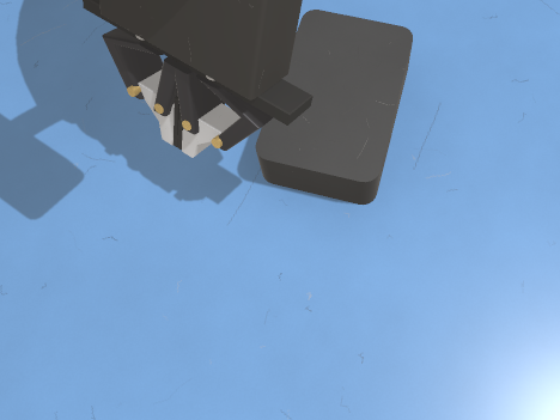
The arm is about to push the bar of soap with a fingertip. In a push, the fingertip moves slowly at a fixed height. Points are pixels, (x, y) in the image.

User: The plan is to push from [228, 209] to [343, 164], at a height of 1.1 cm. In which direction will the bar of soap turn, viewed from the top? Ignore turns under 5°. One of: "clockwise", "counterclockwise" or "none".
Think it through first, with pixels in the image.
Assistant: In the image, it goes mostly right.
The center of mass is at [338, 103].
The push's line passes below the center of mass.
Pushing right, below the center of mass, turns it counterclockwise.
Answer: counterclockwise
